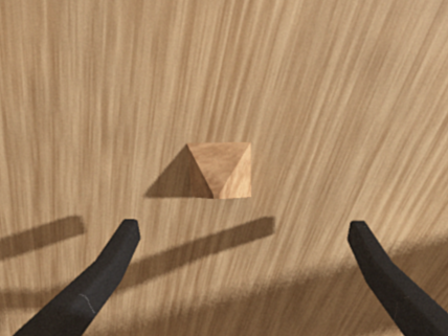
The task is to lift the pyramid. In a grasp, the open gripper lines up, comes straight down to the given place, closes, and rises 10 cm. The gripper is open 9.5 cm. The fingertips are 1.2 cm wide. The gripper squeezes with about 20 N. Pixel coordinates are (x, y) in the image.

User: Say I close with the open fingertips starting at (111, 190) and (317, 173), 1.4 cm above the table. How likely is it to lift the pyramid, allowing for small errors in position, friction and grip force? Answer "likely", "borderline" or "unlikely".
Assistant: borderline
